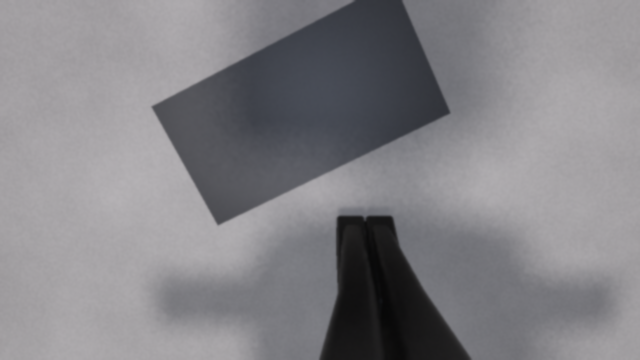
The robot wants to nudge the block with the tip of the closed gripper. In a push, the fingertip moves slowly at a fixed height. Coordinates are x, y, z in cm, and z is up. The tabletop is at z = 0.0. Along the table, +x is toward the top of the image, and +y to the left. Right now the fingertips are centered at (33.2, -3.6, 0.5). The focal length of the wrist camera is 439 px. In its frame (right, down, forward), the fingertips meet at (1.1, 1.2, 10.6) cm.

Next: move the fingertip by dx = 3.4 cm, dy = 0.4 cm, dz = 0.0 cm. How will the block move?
It slides, and turns counterclockwise by about 35° (seen from above).

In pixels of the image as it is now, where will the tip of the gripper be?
(349, 87)

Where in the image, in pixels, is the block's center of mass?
(302, 108)
